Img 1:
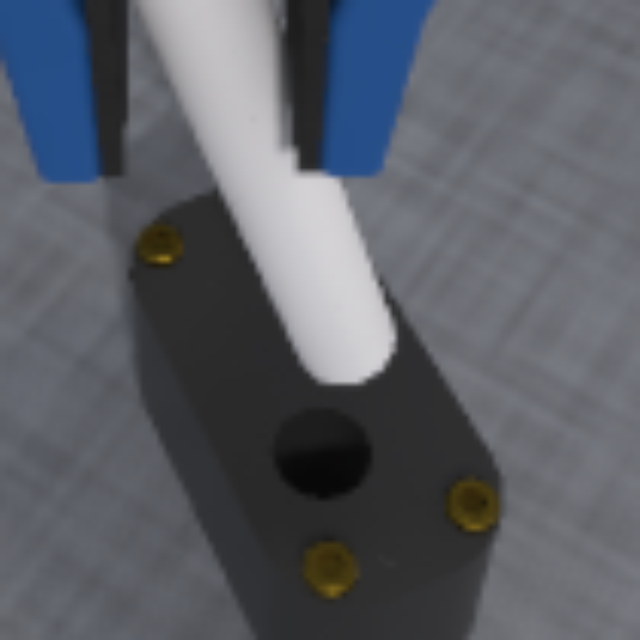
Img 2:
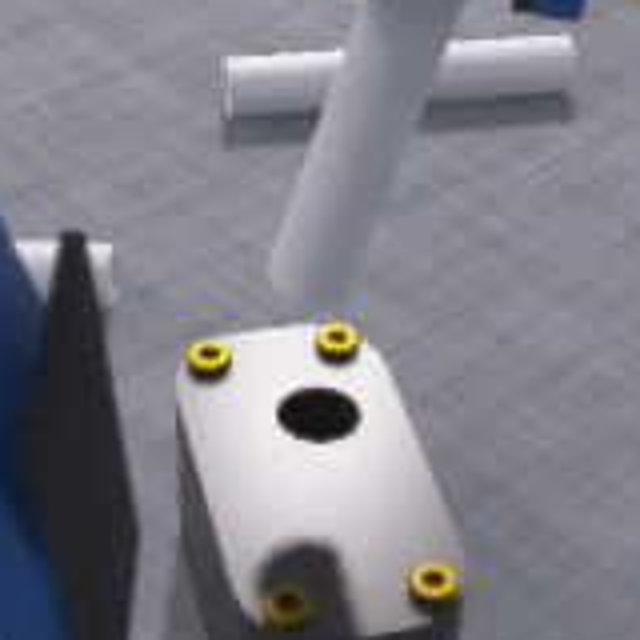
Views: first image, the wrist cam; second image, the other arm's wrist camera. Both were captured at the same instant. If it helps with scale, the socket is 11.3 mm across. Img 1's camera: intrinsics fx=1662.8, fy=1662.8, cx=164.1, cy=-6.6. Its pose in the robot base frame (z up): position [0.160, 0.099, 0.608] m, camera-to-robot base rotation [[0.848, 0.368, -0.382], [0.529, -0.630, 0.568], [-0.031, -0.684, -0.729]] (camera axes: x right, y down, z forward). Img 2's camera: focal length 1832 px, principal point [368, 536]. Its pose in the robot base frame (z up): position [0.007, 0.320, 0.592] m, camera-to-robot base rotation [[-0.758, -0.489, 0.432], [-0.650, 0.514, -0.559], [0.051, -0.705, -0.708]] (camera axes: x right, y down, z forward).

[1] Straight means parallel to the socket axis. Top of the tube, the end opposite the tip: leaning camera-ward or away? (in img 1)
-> Camera-ward
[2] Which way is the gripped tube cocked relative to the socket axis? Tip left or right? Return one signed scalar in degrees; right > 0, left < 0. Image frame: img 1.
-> 14
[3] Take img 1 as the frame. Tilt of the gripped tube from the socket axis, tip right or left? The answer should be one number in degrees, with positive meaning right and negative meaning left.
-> 14
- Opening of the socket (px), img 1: [322, 452]
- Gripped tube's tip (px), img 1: [345, 340]
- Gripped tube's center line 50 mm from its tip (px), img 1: [220, 42]
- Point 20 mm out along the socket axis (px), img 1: [329, 360]
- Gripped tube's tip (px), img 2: [309, 280]
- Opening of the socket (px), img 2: [318, 414]
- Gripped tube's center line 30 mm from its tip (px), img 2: [386, 73]
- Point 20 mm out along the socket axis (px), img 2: [324, 291]
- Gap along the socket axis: 22.2 mm
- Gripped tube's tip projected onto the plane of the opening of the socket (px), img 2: [304, 418]
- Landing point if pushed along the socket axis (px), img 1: [336, 443]
